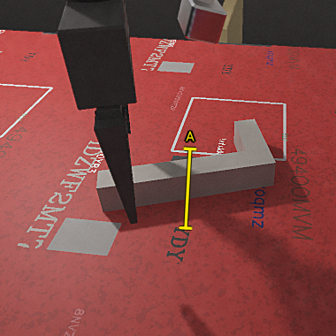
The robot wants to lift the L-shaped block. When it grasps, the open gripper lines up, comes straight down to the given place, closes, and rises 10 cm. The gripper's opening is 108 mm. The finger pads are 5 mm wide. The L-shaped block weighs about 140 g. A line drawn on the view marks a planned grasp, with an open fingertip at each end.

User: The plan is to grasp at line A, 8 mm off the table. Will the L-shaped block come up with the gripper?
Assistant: Yes.
